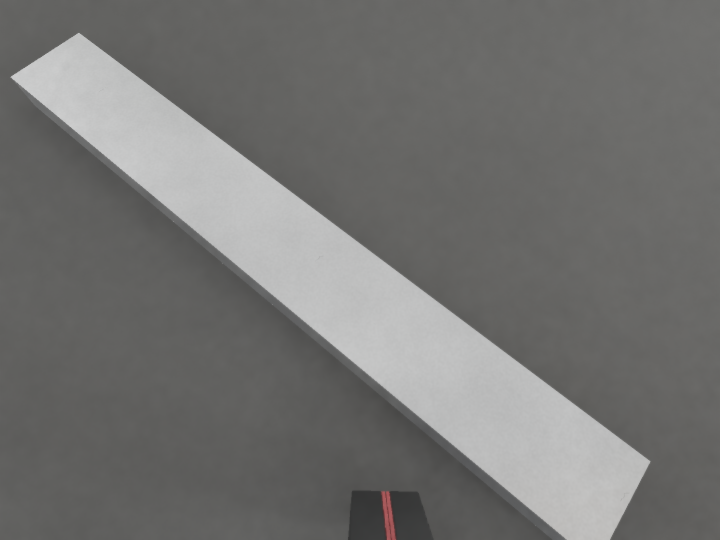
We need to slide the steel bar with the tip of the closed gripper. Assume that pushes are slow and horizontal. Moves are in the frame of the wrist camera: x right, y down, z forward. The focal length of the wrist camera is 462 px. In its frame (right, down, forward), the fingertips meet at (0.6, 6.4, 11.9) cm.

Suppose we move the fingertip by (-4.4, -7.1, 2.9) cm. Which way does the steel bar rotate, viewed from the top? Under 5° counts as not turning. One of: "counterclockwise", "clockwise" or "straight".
straight

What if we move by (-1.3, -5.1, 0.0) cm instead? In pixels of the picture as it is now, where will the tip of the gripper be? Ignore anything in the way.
(332, 321)
